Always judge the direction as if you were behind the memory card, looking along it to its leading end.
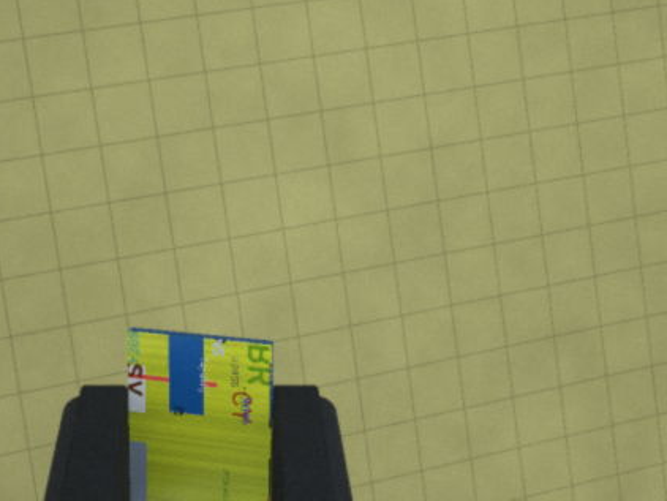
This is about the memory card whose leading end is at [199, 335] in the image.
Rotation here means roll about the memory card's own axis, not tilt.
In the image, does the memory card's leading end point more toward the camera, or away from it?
Toward
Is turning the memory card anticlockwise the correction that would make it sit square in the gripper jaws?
No
